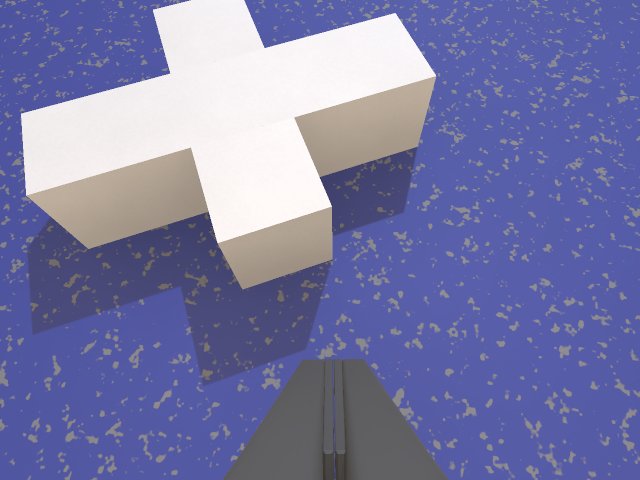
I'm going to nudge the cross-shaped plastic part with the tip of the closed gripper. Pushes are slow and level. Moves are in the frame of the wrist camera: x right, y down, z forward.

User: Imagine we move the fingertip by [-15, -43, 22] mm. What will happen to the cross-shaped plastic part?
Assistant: It slides along with almost no turn.

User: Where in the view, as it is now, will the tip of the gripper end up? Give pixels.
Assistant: [274, 202]

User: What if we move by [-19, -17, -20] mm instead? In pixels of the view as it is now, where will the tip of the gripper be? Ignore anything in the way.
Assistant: [230, 331]

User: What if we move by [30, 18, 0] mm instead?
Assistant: [467, 470]

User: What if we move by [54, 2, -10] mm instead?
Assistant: [606, 416]

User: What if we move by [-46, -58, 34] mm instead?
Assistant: [176, 158]
